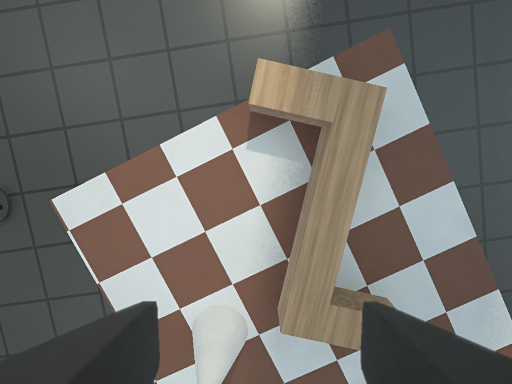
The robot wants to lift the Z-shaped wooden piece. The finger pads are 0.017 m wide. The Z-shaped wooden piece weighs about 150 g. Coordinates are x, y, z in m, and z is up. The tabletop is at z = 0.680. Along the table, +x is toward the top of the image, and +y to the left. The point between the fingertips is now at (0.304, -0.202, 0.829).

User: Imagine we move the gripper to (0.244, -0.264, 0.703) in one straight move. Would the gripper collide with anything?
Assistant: Yes.

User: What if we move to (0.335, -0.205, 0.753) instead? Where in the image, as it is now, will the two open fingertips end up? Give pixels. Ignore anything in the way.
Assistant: (211, 184) and (319, 184)

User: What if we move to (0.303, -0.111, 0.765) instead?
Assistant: (9, 255) and (121, 255)

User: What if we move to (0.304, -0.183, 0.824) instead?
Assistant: (93, 322) and (283, 322)

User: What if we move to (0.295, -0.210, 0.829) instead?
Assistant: (189, 364) and (389, 365)

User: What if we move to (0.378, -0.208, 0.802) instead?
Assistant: (193, 65) and (360, 64)
